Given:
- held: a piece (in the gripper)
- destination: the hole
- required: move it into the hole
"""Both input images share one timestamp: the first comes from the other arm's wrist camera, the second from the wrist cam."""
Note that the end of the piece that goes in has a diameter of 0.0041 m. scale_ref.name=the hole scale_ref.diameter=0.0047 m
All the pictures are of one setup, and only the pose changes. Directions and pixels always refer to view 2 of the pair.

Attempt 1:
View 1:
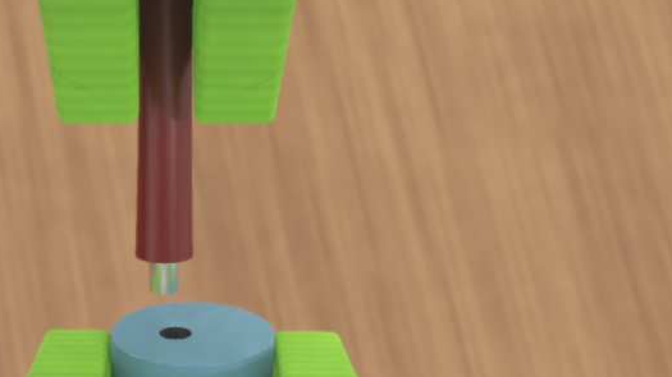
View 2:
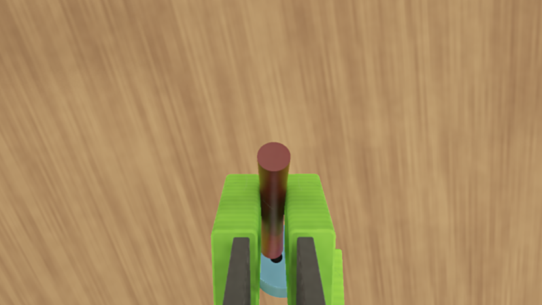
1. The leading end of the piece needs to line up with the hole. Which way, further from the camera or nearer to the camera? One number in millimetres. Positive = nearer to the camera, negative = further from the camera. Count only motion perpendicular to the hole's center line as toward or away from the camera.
-1
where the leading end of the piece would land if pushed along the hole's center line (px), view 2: x=271, y=258
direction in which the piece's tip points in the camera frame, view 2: [-0.01, 0.50, 0.87]

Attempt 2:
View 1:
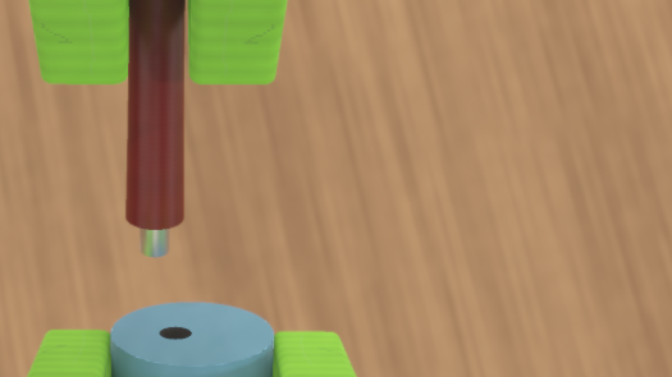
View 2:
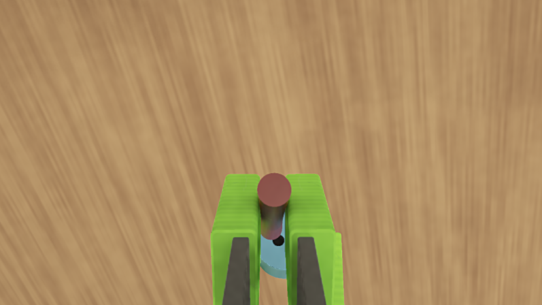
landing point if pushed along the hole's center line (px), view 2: x=270, y=240
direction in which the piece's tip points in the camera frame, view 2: [-0.02, 0.28, 0.96]

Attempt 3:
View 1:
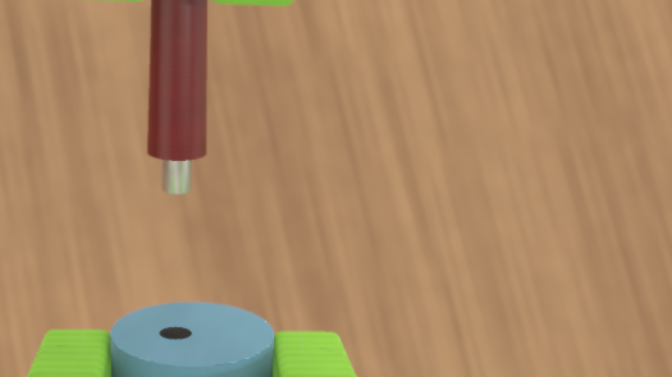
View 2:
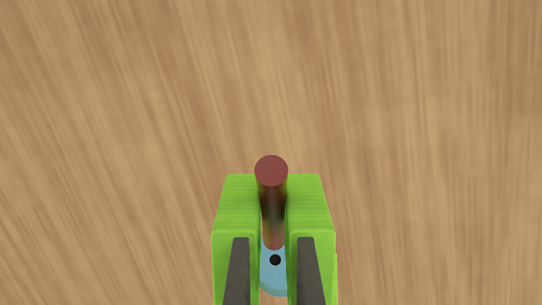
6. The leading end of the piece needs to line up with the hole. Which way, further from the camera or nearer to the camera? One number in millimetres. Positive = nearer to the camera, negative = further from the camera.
0
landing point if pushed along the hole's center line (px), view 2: x=275, y=259
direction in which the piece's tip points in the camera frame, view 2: [0.01, 0.41, 0.91]

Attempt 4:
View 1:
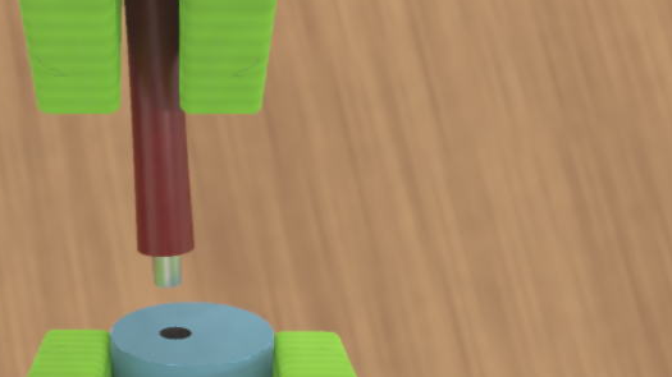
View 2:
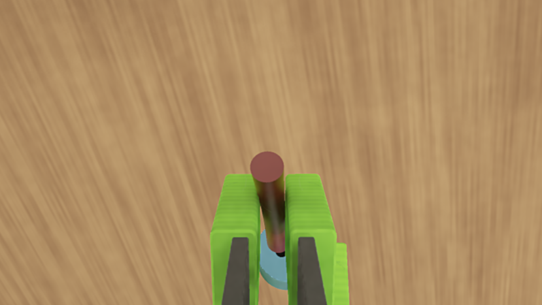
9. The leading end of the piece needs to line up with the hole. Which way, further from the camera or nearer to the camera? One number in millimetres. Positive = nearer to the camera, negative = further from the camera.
0
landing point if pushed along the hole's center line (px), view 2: x=278, y=251
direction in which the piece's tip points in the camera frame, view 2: [0.05, 0.43, 0.90]

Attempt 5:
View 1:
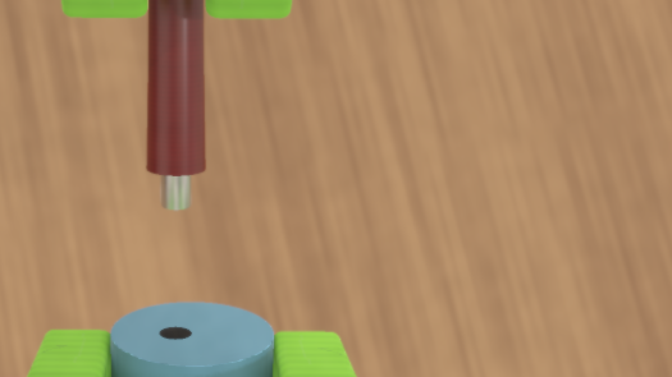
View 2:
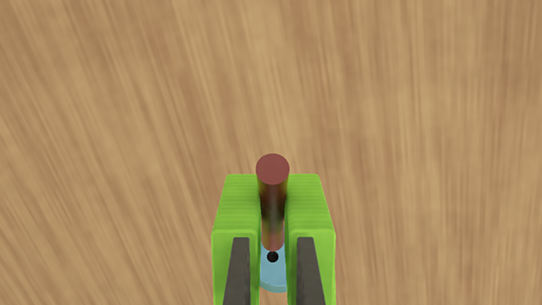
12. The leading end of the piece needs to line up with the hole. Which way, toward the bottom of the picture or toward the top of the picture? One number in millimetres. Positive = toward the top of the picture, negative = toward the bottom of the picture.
0
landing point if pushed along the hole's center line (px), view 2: x=272, y=256
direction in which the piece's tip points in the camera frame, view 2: [0.00, 0.42, 0.91]

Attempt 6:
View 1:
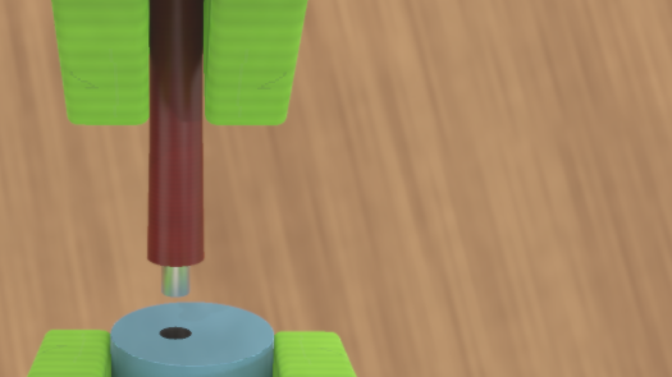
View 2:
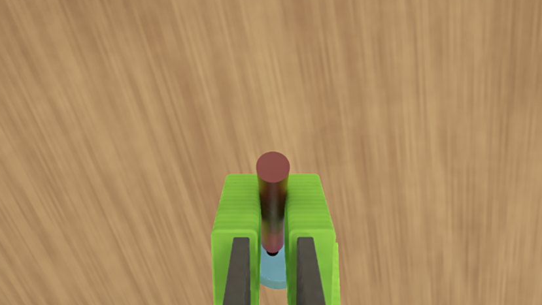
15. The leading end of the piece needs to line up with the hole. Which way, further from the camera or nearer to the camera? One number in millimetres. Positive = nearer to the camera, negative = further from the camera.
0
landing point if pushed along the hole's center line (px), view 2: x=272, y=250
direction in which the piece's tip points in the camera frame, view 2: [0.00, 0.43, 0.90]
